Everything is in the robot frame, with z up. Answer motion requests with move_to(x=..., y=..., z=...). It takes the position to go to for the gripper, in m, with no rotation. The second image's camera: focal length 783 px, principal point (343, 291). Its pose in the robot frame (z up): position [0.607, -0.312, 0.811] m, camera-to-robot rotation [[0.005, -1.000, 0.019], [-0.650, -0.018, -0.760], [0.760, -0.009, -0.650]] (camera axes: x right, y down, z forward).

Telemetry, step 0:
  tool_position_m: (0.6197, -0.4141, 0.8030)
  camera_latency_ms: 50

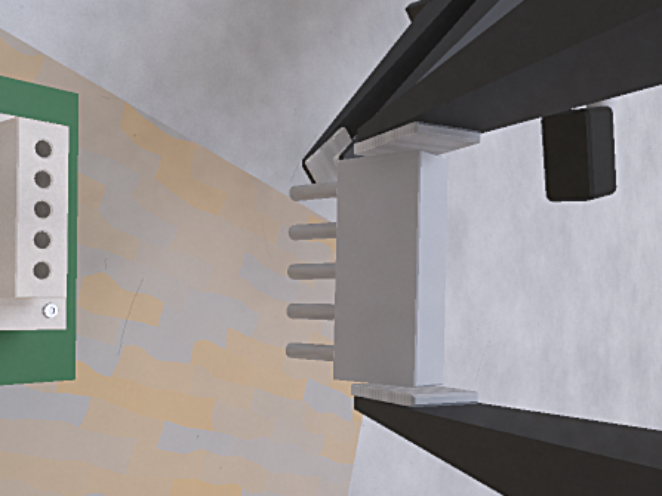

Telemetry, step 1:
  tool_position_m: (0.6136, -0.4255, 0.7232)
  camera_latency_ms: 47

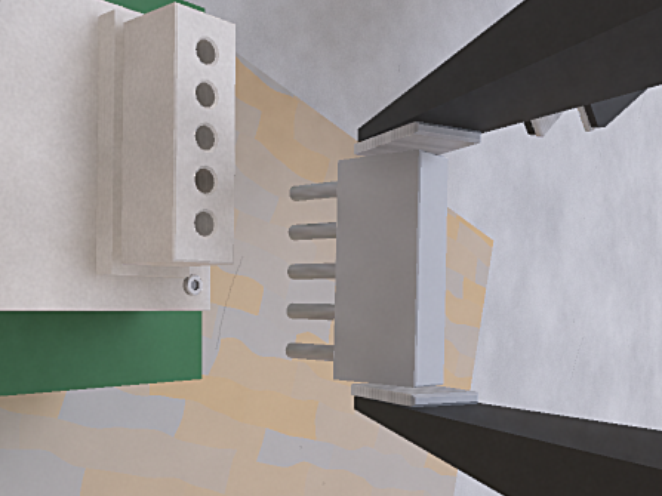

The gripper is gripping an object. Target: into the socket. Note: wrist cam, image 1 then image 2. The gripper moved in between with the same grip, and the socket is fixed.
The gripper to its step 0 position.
move_to(x=0.6197, y=-0.4141, z=0.8030)
